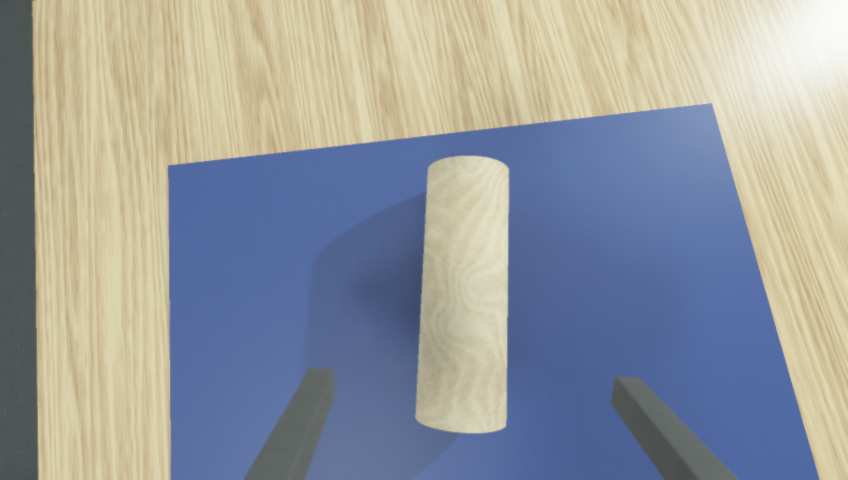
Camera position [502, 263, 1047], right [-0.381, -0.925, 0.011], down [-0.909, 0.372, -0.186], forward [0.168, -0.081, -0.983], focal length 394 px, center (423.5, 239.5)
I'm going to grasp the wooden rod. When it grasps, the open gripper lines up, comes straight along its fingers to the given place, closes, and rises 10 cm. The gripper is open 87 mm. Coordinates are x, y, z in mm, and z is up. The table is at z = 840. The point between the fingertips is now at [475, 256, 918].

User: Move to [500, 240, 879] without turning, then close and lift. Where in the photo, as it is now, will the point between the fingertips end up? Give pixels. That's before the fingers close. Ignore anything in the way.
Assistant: [473, 298]

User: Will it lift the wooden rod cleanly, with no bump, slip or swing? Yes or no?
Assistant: No

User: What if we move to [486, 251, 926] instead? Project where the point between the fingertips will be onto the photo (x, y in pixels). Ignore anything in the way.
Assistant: [480, 350]

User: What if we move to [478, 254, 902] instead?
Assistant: [471, 369]

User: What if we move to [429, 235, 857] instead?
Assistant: [539, 445]

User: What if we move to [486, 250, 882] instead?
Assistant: [464, 339]
